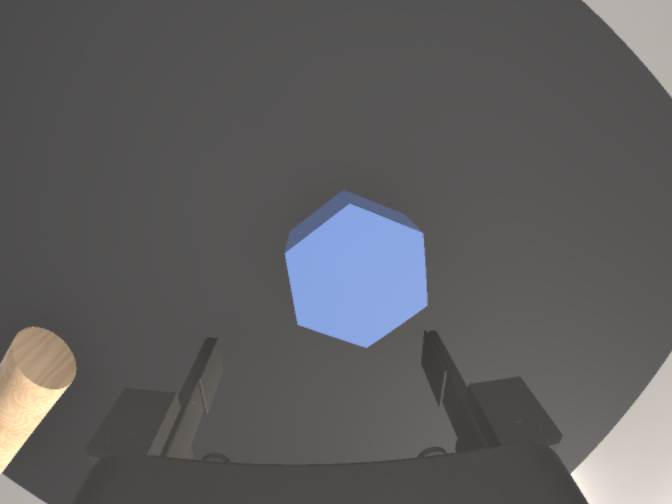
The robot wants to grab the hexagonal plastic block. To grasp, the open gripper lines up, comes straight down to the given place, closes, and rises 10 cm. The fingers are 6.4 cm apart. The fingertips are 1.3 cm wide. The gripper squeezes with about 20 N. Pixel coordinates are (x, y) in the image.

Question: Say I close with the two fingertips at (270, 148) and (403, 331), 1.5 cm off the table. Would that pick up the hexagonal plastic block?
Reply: Yes.
